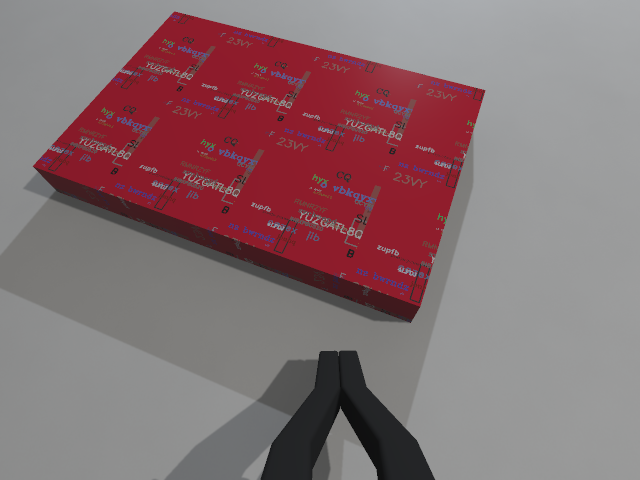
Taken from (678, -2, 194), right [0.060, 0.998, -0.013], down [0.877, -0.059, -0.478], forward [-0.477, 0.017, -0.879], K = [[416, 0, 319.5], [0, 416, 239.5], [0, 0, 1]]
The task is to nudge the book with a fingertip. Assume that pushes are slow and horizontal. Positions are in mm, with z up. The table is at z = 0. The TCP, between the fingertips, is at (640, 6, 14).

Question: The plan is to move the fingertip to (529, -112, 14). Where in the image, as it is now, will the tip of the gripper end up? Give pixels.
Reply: (105, 169)

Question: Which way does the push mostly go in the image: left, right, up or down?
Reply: left

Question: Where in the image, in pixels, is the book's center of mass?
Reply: (272, 140)

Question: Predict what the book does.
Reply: It slides, and turns clockwise by about 10° (seen from above).
